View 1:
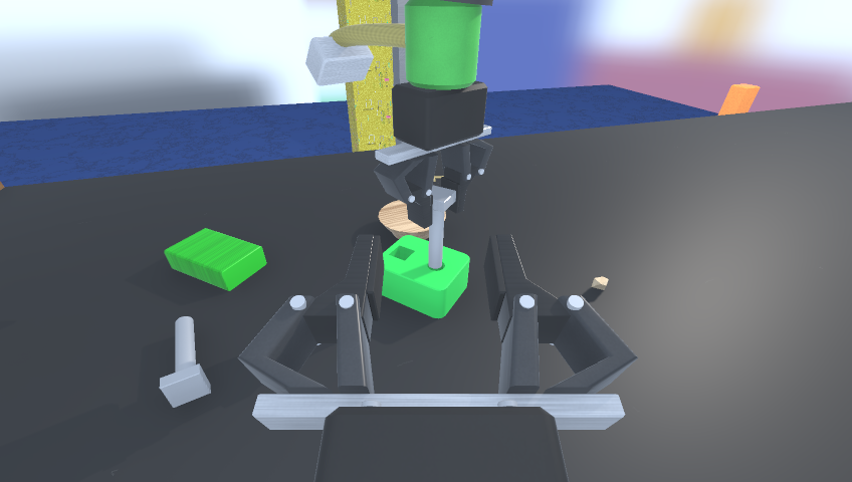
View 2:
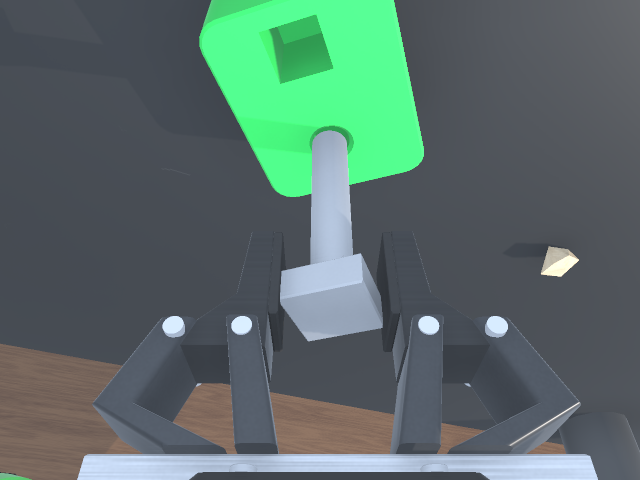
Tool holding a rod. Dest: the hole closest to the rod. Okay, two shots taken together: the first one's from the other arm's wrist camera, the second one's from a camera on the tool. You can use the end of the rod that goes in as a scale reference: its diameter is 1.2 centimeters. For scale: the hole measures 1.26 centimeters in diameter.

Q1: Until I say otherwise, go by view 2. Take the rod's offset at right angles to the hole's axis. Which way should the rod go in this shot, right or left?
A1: It should go right.
